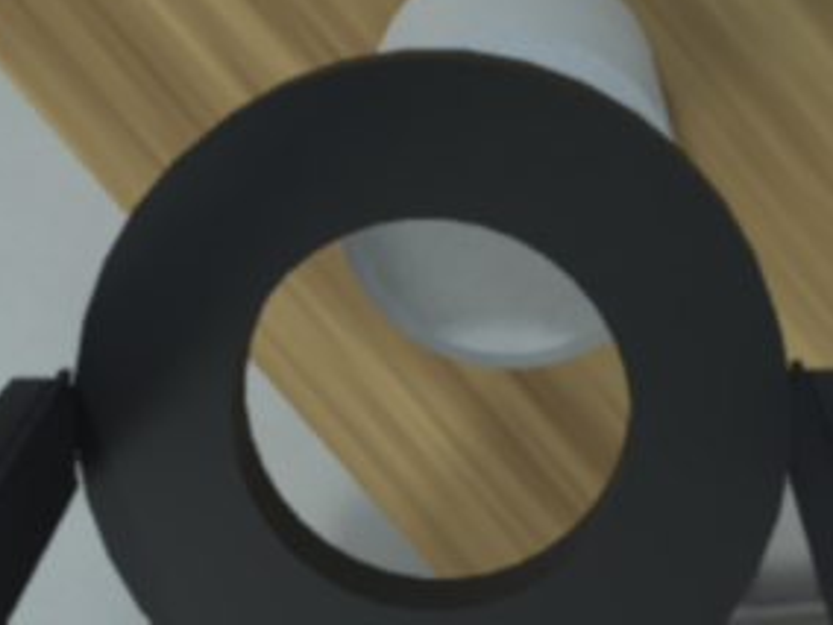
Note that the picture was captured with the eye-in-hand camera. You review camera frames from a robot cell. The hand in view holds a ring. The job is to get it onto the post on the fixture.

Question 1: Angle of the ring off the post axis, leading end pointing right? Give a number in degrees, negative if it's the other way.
3
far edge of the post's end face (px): (496, 353)
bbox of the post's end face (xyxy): [360, 68, 658, 353]
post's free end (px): (509, 213)
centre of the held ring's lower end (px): (437, 391)
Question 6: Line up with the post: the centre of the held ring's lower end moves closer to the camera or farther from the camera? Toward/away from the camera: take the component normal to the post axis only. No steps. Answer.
closer
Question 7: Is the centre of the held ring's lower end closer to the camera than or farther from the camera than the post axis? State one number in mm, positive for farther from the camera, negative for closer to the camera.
9.9
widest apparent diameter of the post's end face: 298 px
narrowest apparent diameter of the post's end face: 283 px
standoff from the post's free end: 8.3 mm
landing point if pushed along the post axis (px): (443, 341)
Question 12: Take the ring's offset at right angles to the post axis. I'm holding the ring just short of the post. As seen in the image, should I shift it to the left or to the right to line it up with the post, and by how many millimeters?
To the right, 3.8 mm
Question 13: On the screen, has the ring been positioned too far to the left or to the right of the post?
It has been positioned too far to the left.
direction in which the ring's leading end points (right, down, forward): [0.05, -0.08, 1.00]
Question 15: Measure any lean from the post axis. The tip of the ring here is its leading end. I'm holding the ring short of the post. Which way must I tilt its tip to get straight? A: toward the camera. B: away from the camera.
A
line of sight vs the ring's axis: 20 degrees
